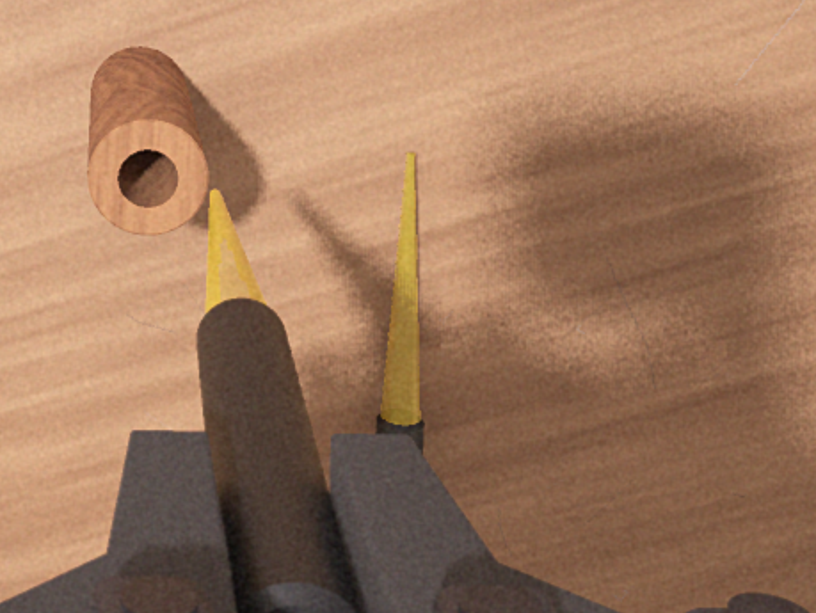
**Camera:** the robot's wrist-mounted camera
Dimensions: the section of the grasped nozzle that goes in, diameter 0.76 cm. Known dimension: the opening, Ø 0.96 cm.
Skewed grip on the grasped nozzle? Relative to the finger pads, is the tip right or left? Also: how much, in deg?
2° right
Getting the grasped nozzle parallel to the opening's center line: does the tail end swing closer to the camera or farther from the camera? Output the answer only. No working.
Farther
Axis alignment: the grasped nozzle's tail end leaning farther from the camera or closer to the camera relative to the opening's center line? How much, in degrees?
2° closer
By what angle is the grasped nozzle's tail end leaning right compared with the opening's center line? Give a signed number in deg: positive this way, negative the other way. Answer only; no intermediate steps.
-1
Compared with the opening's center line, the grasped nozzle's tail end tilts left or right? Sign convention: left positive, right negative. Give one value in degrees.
1
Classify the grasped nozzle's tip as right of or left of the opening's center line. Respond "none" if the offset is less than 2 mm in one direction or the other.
Right
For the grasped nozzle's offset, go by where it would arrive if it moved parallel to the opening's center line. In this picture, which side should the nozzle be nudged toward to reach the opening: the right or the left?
It should be nudged toward the left.
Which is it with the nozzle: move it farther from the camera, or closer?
Move it farther from the camera, 3 mm.
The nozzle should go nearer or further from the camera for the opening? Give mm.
Further, 3 mm.
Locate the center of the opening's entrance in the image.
(147, 178)
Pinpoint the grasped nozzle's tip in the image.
(215, 194)
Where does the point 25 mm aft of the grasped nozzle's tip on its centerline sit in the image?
(225, 248)
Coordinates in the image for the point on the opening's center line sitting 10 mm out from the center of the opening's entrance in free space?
(150, 197)
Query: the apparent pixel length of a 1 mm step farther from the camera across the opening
6.1
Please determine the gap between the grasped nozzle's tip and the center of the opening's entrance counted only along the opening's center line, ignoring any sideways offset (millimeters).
22
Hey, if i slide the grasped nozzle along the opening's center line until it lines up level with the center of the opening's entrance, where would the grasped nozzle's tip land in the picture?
(204, 153)
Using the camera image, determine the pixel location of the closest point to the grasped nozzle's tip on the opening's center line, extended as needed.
(152, 222)
